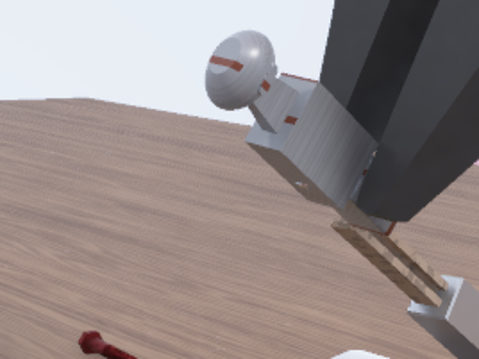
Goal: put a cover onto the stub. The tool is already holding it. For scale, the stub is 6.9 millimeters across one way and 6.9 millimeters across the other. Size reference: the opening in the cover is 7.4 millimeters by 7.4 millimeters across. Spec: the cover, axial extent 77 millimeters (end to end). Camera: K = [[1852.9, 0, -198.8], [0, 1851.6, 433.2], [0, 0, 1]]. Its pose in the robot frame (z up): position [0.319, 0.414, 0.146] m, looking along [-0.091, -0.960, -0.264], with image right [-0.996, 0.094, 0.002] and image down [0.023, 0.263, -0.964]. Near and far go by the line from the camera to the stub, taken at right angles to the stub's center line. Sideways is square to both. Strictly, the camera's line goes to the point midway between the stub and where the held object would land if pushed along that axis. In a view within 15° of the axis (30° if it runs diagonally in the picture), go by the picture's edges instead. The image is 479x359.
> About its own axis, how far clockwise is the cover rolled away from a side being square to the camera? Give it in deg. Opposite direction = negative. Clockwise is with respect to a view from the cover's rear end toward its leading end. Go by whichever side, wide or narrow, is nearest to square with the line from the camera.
-23
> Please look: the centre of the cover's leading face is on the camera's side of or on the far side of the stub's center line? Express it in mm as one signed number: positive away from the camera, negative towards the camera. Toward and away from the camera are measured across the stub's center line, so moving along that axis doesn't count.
-8.7
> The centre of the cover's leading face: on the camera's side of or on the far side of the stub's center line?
Camera's side
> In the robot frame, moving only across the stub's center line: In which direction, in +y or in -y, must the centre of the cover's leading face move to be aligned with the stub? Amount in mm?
-y, 8.4 mm
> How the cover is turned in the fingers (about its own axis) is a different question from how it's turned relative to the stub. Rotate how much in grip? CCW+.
-18°
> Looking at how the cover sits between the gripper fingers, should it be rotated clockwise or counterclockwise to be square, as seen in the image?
Clockwise
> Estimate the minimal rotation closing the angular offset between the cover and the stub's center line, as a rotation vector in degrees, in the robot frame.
[1, 0, -1]
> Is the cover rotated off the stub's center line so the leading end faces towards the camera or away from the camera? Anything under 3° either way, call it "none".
none
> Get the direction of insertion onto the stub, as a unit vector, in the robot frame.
[-0.71, -0.48, -0.51]
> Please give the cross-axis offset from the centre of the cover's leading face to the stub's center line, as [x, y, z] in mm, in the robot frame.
[6.5, -8.4, -1.0]
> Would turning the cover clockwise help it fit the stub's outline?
No.
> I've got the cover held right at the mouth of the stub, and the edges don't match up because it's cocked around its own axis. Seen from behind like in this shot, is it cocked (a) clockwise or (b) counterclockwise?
a
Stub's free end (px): (345, 213)
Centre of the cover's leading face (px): (381, 210)
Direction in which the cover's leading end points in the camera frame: [0.64, 0.35, 0.68]
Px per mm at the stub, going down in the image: 4.3
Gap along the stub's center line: 2.1 mm
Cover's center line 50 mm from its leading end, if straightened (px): (278, 113)
